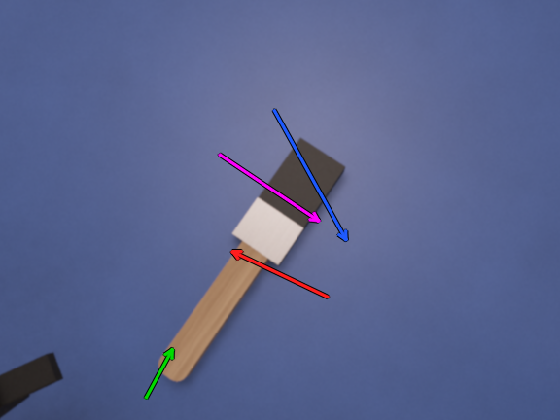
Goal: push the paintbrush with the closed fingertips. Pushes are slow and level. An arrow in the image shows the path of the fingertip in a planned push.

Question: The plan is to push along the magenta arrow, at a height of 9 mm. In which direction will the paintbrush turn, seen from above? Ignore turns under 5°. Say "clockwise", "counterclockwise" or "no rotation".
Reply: clockwise
